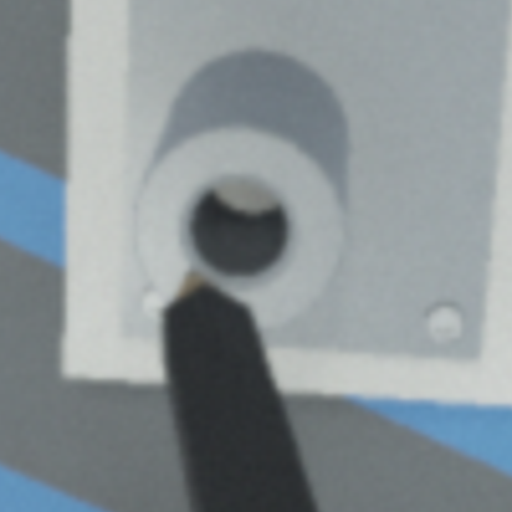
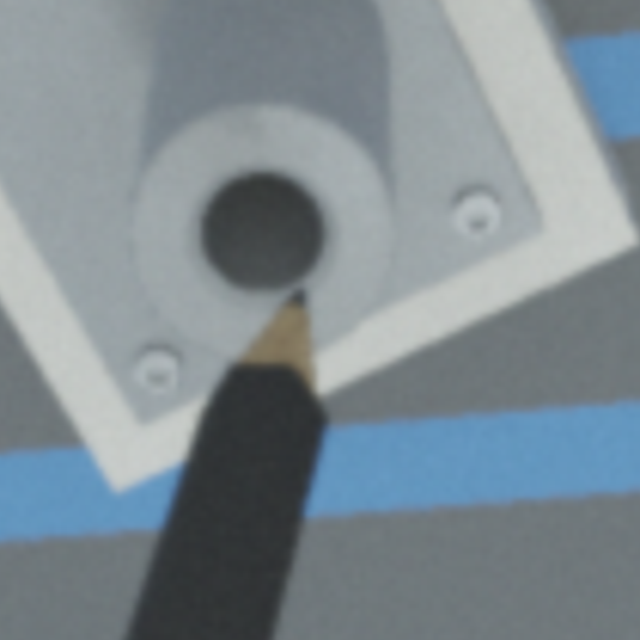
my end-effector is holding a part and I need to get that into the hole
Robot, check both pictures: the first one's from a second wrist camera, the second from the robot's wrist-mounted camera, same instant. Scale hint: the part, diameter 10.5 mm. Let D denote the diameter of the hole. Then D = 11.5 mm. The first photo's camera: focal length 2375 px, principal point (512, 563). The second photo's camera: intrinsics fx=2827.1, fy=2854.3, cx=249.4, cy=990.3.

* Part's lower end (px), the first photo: (191, 273)
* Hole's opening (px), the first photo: (239, 232)
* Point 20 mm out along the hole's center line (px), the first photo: (229, 279)
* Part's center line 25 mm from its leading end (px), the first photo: (209, 344)
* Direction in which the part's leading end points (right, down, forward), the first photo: [-0.19, -0.39, 0.90]
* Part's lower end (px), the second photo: (300, 293)
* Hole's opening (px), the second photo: (262, 239)
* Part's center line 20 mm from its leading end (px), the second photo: (266, 408)
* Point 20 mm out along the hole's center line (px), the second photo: (258, 330)
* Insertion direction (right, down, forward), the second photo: [0.02, -0.60, 0.80]
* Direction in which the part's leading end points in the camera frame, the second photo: [0.15, -0.64, 0.75]
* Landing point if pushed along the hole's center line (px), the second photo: (302, 214)
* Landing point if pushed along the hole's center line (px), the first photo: (201, 233)

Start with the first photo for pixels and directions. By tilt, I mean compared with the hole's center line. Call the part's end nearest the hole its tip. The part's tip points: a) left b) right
a

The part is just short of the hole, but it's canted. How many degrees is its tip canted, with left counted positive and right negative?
+8°

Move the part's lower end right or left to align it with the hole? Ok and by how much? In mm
4 mm right

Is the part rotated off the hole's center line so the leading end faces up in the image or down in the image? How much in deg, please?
1 degree up

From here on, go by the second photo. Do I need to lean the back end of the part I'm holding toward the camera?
Yes.

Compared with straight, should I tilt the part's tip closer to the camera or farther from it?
Farther from the camera.
